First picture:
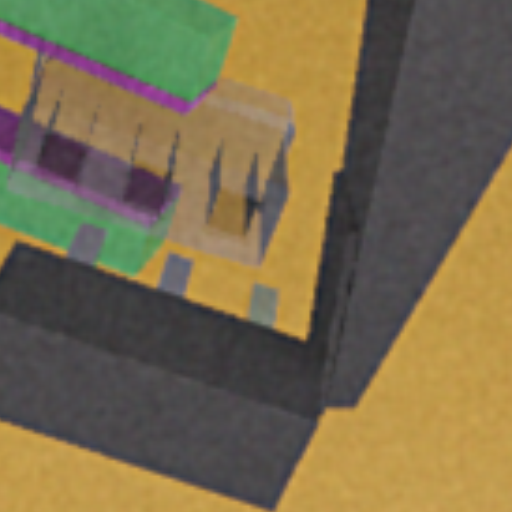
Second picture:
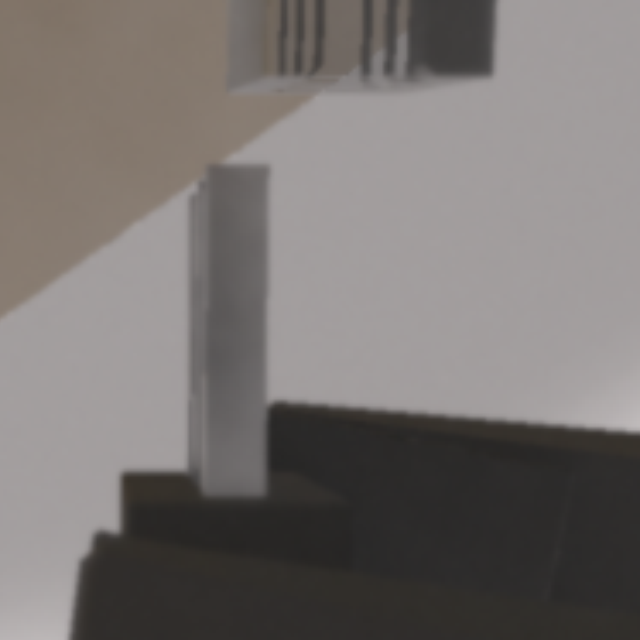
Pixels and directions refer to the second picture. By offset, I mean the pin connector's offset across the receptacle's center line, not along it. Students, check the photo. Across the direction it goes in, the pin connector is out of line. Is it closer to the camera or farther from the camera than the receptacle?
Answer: Farther

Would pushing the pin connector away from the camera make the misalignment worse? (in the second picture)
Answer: Yes

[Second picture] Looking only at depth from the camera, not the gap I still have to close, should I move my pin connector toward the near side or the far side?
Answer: Toward the near side.

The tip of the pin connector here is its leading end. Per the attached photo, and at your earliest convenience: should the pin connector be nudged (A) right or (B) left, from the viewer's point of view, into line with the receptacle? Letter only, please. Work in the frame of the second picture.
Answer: A

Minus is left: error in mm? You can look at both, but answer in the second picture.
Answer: -7.2 mm

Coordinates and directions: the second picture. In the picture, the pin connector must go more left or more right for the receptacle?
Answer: More right

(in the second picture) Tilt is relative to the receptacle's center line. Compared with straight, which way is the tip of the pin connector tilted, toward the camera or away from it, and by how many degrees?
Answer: Away from the camera, 5°

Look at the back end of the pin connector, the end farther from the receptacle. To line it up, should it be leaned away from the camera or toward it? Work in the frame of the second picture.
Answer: Away

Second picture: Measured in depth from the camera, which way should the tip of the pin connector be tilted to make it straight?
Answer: Toward the camera
